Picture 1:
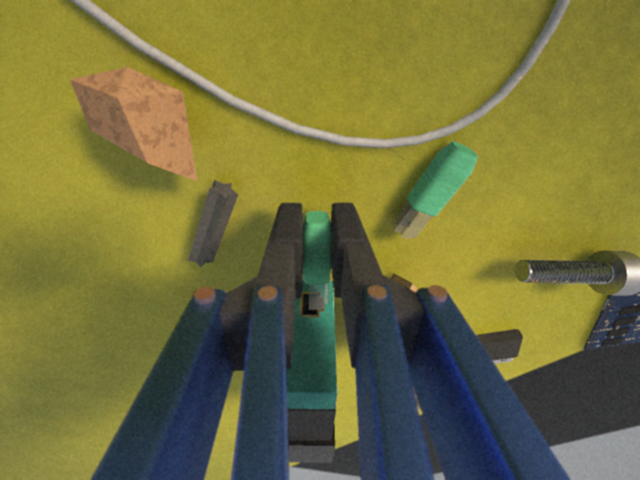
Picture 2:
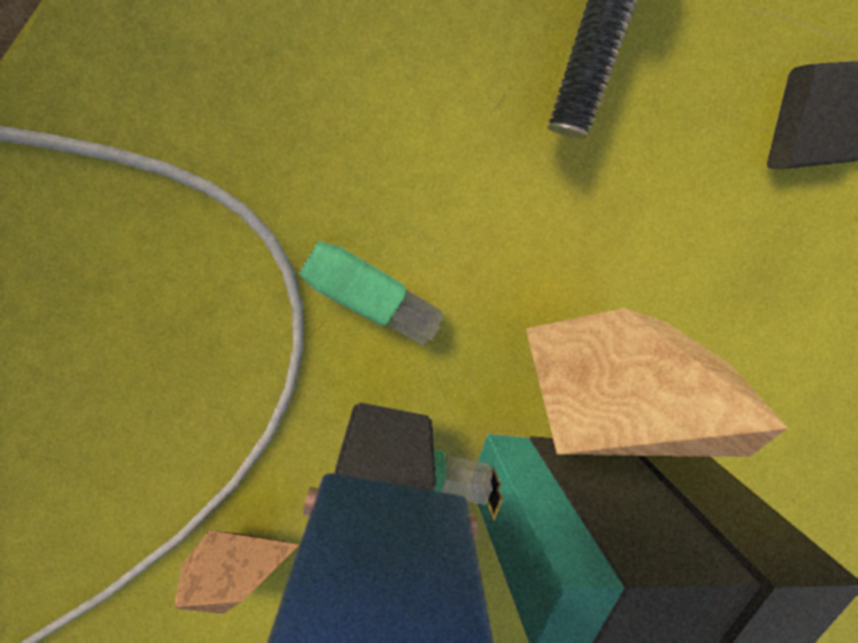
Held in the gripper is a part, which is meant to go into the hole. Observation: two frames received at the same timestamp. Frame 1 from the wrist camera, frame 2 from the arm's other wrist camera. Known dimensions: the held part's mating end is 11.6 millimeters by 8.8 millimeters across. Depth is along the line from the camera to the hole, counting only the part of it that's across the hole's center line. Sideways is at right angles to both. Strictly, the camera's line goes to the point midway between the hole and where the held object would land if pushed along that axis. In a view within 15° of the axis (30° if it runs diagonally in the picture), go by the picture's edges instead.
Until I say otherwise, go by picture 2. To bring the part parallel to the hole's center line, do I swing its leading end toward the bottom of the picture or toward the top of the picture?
Up

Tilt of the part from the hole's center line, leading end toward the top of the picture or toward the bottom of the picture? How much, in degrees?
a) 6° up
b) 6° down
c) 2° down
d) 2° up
b

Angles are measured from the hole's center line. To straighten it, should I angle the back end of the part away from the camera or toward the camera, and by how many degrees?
Toward the camera, 7 degrees

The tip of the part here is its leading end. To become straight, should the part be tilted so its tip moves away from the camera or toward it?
It should be tilted so its tip moves away from the camera.

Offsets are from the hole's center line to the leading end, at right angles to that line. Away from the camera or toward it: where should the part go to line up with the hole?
Away from it

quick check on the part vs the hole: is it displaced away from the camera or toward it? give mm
toward the camera, 1.8 mm

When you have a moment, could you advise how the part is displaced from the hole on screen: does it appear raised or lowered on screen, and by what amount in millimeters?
Raised, 2.4 mm

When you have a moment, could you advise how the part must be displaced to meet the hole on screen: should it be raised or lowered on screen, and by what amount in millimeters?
Lowered, 2.4 mm

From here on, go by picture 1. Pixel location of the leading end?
x=316, y=300

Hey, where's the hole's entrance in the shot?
x=309, y=304

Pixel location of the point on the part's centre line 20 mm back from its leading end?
x=316, y=266

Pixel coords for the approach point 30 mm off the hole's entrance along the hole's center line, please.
x=309, y=259

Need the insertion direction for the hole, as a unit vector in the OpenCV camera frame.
[-0.02, 0.75, 0.67]

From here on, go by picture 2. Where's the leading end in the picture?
x=486, y=483

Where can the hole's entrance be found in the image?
x=491, y=491

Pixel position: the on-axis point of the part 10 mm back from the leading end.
x=456, y=477

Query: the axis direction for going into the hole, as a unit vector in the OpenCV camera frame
[0.95, 0.16, 0.26]

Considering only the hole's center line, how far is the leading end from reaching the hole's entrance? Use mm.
2.5 mm

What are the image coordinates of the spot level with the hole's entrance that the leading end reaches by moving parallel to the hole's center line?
x=493, y=483

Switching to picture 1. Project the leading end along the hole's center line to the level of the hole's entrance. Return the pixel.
x=316, y=303

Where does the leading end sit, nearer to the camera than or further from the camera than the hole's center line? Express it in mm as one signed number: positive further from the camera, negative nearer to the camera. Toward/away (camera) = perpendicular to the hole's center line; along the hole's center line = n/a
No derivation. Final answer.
+0.3
